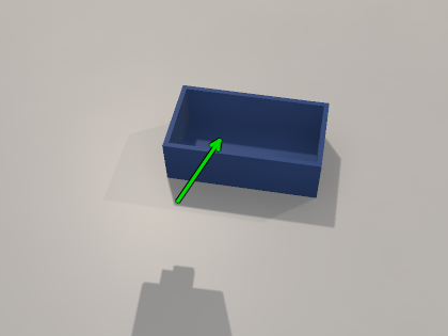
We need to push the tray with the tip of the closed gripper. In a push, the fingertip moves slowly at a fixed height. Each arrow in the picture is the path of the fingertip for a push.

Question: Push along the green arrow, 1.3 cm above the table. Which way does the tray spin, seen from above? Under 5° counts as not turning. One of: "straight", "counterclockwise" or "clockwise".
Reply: clockwise
